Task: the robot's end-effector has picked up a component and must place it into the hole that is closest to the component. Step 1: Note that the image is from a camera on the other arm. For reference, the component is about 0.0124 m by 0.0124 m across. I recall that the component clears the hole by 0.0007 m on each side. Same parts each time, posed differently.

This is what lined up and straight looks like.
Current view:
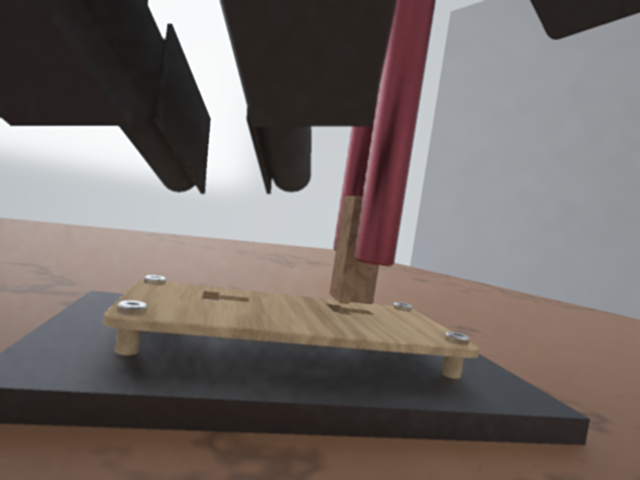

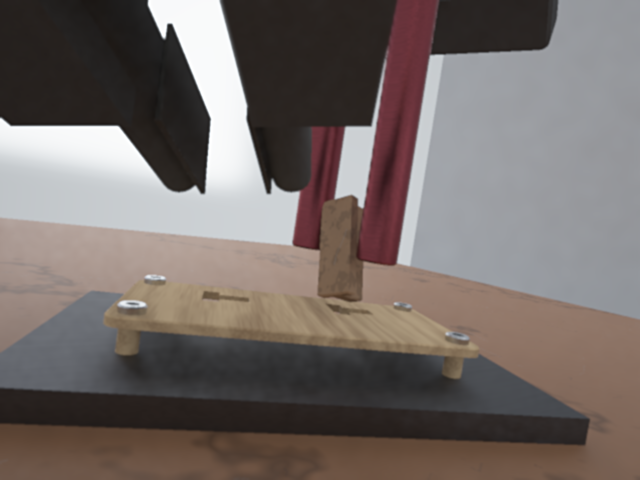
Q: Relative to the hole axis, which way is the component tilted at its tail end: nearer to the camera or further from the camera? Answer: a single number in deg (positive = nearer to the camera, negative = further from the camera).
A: -21.5

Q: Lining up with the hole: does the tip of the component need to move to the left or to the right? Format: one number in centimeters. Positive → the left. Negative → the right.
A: -0.26

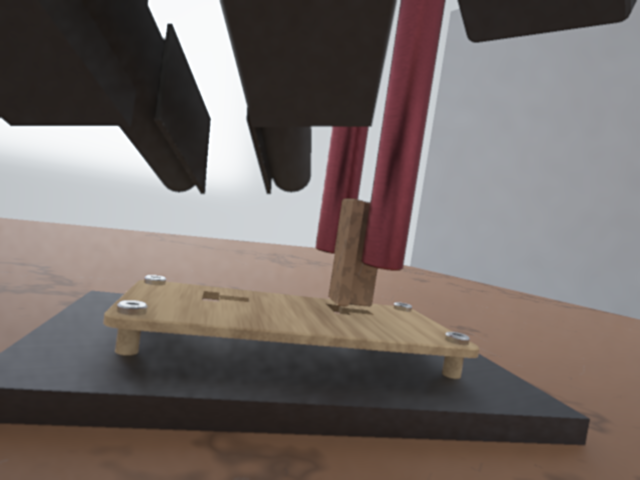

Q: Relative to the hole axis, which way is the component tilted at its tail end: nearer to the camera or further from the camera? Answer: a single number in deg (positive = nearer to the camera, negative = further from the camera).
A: -0.1

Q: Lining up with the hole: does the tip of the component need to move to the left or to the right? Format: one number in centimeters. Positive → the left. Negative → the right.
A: -0.03

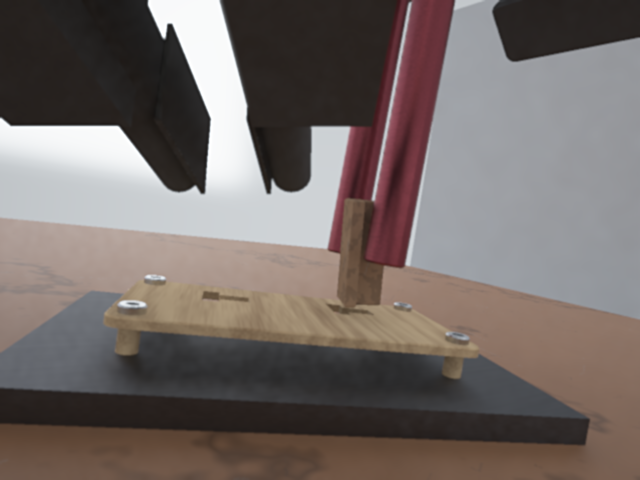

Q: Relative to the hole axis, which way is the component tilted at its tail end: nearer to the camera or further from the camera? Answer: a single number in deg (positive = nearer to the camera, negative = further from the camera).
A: 3.8

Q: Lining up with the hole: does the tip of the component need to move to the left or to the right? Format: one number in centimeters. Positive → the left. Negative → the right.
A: 0.23
